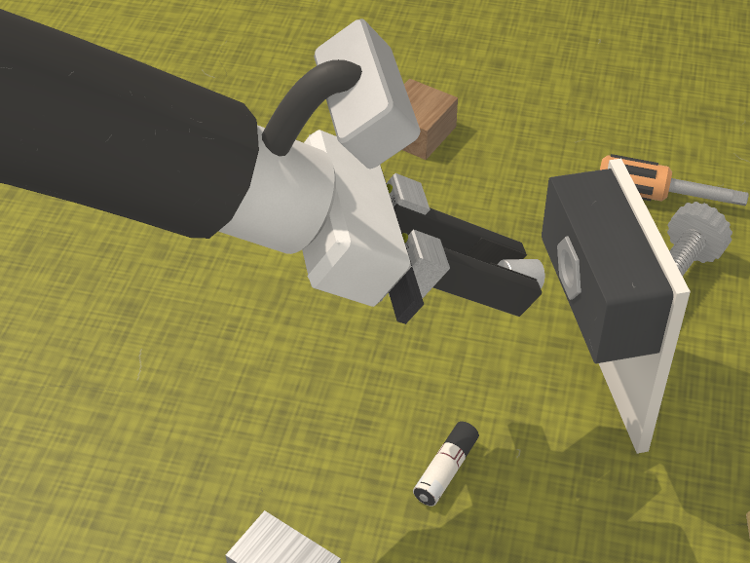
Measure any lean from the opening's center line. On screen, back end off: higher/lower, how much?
Higher, 6°
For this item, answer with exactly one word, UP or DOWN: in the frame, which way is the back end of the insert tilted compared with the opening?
UP
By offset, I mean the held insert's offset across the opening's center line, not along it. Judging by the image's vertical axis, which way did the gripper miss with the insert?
Down
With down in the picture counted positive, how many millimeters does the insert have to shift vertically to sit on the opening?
-1 mm
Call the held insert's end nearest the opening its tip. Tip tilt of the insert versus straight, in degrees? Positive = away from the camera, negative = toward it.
+17°
